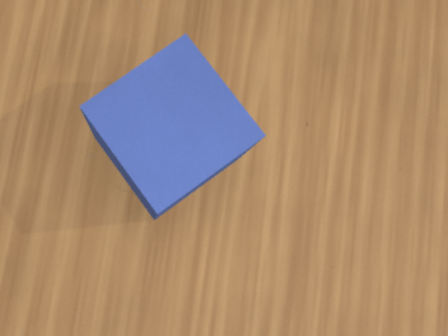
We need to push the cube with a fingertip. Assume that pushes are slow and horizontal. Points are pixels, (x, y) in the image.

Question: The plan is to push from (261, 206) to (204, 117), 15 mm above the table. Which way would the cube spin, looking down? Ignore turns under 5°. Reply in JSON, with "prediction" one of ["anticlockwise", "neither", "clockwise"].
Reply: {"prediction": "anticlockwise"}
